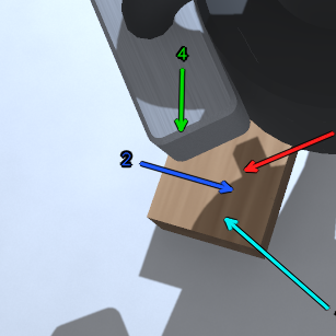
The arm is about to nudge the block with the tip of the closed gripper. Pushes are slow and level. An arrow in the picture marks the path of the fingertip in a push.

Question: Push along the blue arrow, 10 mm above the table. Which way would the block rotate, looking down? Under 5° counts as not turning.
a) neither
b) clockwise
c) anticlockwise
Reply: c
